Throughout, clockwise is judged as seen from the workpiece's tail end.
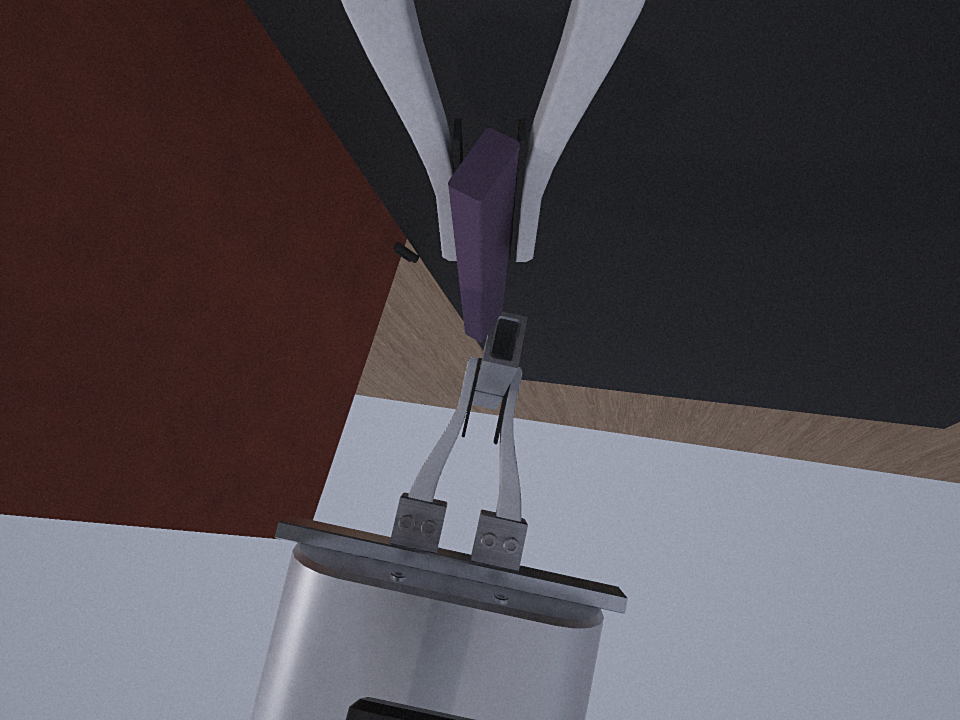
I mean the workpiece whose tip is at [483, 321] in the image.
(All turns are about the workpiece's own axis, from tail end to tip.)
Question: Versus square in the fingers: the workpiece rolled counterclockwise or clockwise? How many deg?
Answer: clockwise, 30°
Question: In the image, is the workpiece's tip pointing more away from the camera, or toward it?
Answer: away
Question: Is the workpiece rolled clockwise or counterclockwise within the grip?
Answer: clockwise
